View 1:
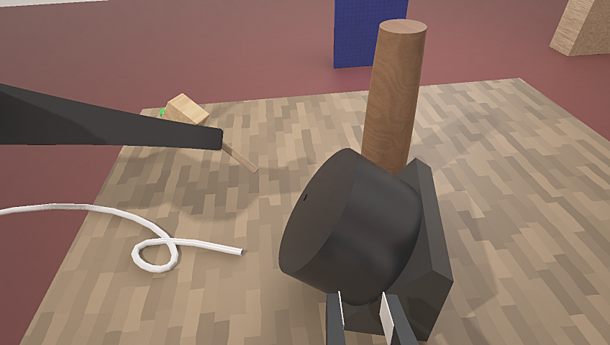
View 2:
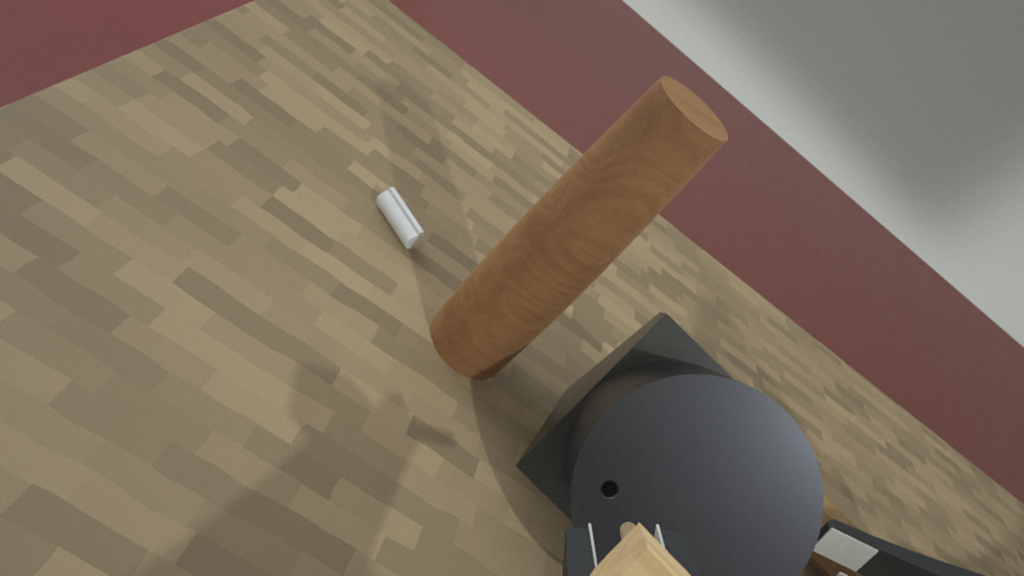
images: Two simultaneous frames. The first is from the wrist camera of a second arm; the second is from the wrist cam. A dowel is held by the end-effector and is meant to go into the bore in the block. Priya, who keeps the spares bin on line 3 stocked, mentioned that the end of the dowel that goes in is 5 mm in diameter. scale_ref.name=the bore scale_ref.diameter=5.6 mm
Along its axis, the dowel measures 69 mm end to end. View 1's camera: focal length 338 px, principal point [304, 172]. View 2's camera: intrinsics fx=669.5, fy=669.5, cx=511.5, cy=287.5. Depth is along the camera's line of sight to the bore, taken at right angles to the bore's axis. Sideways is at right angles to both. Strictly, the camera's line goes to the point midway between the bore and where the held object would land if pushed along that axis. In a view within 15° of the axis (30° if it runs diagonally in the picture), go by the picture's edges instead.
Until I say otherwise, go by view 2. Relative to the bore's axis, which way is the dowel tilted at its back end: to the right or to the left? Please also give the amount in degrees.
Left, 2°

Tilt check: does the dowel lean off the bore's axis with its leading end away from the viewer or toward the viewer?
Away
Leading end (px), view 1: [256, 171]
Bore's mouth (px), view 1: [304, 197]
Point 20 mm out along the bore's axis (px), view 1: [280, 184]
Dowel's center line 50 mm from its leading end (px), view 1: [195, 124]
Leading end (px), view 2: [628, 530]
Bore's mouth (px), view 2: [609, 489]
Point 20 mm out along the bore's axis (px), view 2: [617, 508]
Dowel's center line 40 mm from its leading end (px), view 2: [638, 566]
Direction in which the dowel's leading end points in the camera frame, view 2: [0.12, 0.16, 0.98]
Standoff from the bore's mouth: 38.8 mm
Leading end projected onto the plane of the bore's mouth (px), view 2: [611, 490]
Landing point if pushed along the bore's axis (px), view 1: [304, 198]
